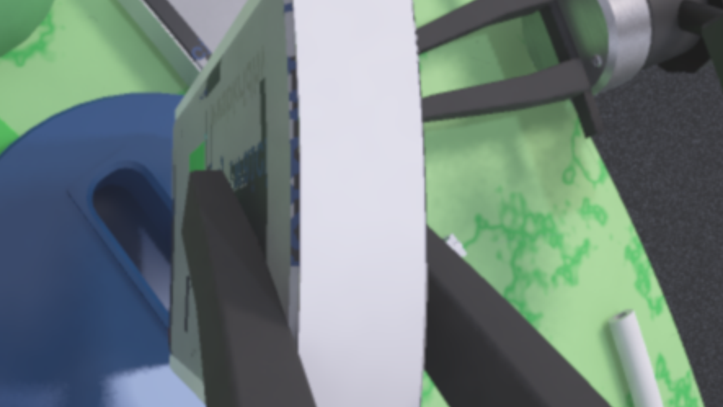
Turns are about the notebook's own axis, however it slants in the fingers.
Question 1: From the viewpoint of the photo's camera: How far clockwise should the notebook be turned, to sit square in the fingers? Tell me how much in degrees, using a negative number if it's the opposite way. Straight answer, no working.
-3
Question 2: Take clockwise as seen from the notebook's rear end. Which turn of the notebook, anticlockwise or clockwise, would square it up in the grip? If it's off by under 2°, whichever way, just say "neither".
Anticlockwise
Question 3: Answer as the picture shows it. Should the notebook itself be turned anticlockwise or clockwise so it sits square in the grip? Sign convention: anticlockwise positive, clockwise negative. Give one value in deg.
+3
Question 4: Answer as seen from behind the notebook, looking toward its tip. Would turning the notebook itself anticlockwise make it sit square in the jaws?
Yes
